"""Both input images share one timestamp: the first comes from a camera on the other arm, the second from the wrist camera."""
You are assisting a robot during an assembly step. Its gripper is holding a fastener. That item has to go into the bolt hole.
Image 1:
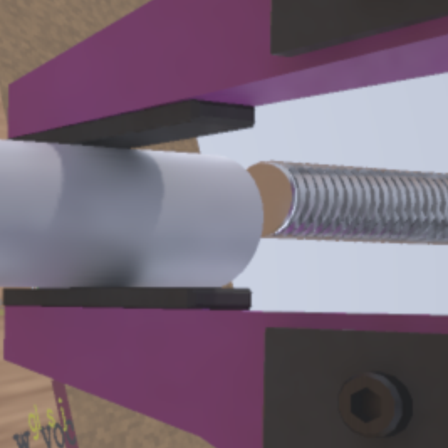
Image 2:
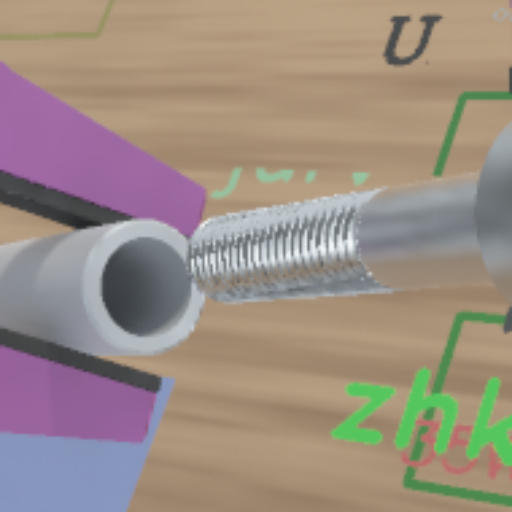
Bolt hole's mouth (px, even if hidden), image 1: (208, 223)
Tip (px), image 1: (260, 199)
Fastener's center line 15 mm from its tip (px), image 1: (366, 205)
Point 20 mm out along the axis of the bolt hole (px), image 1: (358, 229)
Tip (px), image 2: (222, 259)
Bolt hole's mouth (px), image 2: (146, 287)
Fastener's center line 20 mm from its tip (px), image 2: (342, 245)
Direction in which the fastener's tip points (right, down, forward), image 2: [-0.37, 0.02, 0.93]
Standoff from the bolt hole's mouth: 9.3 mm
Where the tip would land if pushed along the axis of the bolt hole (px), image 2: (176, 265)
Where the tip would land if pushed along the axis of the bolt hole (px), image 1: (188, 195)
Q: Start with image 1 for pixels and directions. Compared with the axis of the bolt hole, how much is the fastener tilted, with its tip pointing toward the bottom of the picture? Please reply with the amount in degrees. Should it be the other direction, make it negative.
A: 0.0
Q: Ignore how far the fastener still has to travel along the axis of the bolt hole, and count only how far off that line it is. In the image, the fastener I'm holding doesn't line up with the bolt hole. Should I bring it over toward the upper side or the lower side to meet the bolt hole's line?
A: lower
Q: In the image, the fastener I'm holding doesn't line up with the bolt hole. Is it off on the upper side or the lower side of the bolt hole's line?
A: upper
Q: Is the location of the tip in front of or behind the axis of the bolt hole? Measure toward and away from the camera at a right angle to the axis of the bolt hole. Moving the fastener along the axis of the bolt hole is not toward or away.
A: Behind
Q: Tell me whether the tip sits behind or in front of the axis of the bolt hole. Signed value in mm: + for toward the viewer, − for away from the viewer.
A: -2.7
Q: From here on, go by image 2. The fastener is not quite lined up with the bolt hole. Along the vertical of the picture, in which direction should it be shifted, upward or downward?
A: Downward
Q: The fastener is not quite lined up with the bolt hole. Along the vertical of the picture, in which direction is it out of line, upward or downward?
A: Upward
